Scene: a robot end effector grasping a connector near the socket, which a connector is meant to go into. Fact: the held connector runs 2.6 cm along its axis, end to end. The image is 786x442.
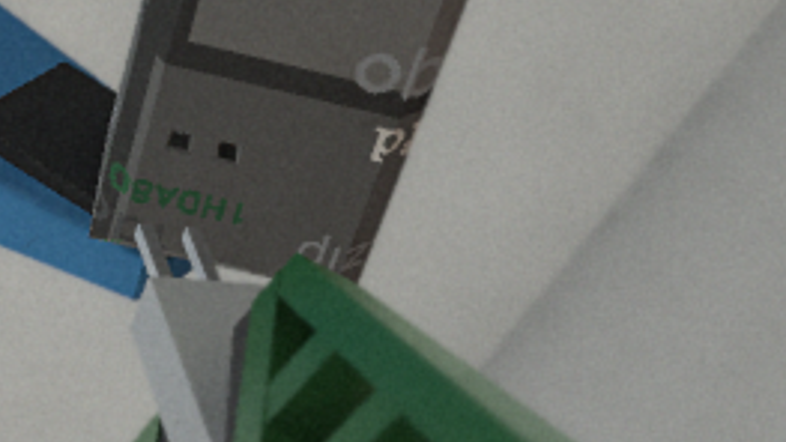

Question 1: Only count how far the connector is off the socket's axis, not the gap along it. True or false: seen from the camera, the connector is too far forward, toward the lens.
False

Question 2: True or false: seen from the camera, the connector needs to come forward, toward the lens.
True

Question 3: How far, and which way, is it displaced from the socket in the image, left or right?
2 mm left

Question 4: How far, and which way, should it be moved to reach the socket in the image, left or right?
2 mm right

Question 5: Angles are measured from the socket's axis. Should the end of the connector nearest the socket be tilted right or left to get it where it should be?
right

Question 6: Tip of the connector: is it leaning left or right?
Left.

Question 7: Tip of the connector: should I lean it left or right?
Right.
